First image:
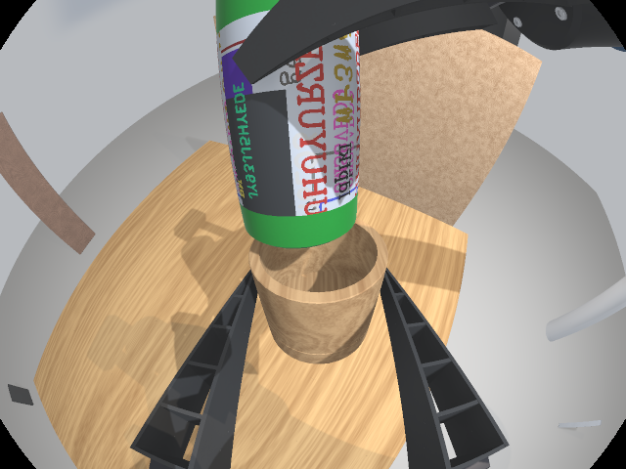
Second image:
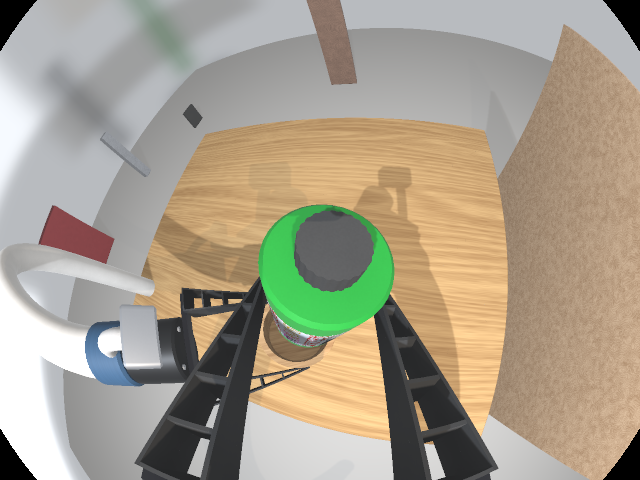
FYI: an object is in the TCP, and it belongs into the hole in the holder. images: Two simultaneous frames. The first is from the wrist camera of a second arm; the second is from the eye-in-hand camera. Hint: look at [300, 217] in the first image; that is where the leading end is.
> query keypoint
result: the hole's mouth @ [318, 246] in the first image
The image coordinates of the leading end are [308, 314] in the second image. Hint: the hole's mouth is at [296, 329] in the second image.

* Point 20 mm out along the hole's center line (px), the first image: [317, 209]
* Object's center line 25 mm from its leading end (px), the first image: [296, 169]
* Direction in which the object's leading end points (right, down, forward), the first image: [0.04, 0.83, 0.56]
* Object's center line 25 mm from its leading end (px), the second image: [310, 307]
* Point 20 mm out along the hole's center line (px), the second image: [296, 326]
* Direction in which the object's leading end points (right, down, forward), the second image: [-0.12, 0.50, 0.86]
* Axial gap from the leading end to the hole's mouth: 9.2 mm
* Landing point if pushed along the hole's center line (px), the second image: [307, 315]
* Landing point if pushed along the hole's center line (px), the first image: [301, 231]
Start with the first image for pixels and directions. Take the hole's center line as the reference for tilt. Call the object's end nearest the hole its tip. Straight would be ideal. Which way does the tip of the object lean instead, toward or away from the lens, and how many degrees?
Toward the lens, 2°
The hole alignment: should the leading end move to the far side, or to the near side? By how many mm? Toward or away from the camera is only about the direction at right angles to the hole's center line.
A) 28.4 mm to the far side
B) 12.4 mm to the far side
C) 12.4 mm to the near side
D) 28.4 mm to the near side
C
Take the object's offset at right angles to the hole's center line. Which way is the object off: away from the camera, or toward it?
away
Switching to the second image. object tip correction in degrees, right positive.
2
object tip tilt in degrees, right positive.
-2
